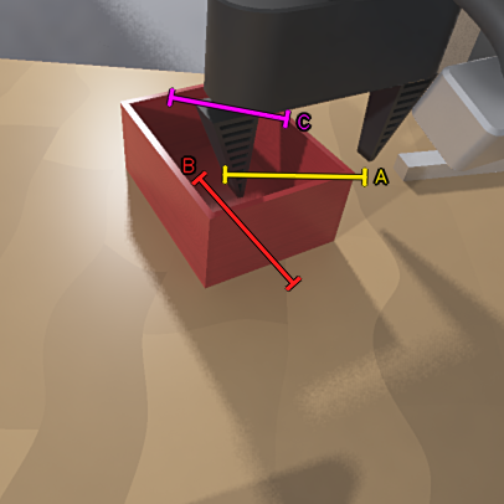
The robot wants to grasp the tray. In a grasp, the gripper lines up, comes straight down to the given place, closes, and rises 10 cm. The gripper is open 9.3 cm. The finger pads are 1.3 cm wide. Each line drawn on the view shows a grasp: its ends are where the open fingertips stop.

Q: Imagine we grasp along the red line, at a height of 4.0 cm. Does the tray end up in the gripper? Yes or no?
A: Yes
